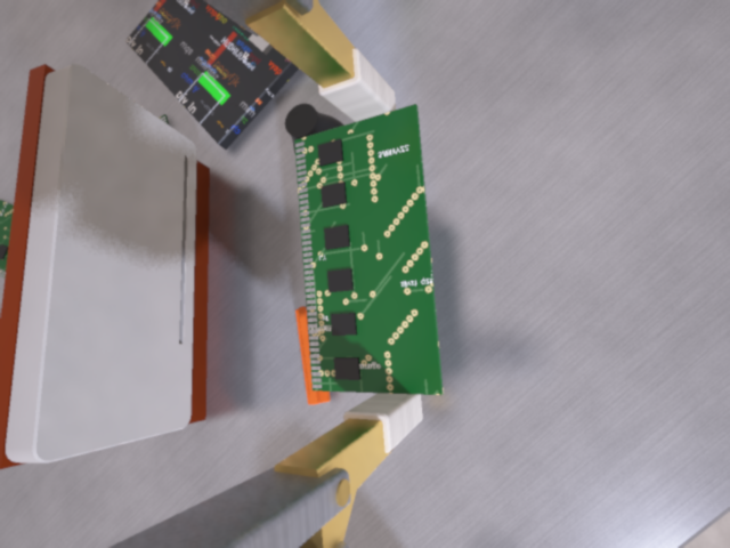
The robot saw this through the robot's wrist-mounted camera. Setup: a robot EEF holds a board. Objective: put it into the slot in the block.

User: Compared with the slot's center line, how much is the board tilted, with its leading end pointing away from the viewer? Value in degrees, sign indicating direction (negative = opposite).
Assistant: 9
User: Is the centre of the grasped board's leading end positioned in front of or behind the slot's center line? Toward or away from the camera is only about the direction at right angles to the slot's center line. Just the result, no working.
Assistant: in front
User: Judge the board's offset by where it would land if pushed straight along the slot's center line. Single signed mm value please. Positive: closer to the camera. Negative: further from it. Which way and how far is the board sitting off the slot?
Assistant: 23.9
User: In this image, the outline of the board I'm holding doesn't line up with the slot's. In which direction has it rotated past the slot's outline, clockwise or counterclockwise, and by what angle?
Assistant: Counterclockwise, 8°.
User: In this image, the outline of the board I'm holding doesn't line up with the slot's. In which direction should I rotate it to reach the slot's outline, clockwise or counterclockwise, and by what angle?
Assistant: Clockwise, 8°.
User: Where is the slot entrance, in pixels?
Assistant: (184, 245)
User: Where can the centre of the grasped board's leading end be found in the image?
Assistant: (304, 263)
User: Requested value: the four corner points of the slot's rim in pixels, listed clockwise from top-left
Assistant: (184, 158), (188, 160), (183, 339), (179, 339)
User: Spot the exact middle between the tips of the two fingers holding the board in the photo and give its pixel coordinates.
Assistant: (389, 254)
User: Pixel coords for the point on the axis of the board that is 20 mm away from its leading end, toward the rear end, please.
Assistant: (355, 256)
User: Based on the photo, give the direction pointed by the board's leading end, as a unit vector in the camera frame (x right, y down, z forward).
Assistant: [-0.89, 0.10, 0.44]
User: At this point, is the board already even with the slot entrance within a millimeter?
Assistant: no
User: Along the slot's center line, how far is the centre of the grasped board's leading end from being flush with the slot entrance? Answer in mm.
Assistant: 67.2 mm
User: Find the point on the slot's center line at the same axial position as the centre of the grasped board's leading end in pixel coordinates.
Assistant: (323, 221)
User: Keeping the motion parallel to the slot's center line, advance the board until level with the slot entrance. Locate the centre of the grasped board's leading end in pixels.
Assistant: (148, 286)
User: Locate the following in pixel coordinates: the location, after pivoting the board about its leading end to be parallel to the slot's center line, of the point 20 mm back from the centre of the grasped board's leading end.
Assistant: (359, 255)
